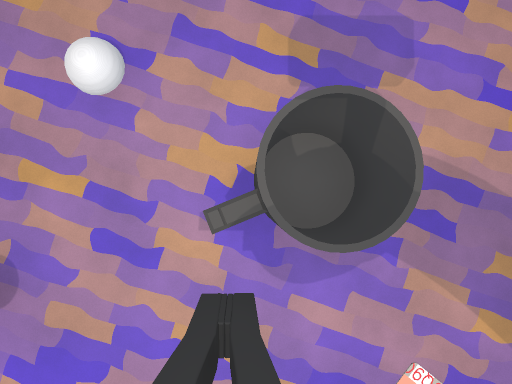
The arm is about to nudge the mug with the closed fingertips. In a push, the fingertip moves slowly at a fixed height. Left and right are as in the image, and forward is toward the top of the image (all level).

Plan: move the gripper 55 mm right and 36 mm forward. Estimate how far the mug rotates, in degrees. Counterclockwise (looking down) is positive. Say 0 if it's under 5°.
30

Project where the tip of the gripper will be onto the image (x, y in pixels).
[346, 231]

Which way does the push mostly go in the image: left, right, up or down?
right

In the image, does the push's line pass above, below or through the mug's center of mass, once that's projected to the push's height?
Below it
